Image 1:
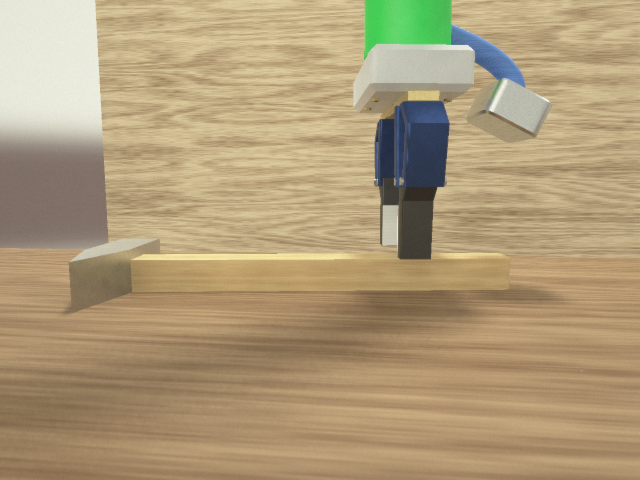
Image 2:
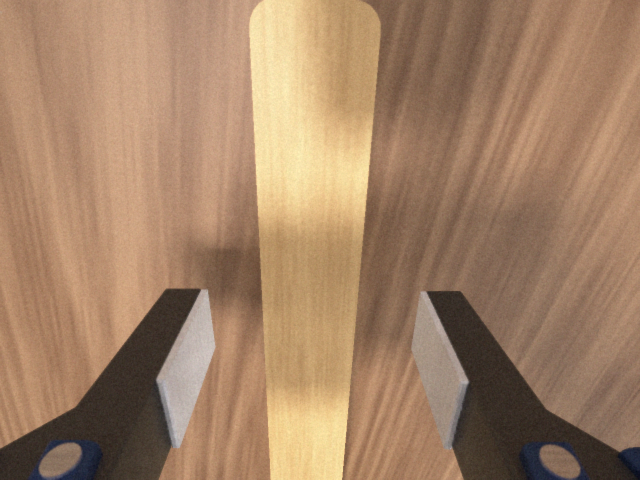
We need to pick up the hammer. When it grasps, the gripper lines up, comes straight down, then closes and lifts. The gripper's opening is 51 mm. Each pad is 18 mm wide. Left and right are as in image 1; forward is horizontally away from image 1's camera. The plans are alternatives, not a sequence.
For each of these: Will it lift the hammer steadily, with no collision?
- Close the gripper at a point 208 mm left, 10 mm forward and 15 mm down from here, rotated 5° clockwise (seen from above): No.
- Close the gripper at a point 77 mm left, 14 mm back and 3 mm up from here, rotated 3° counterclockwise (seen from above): No.
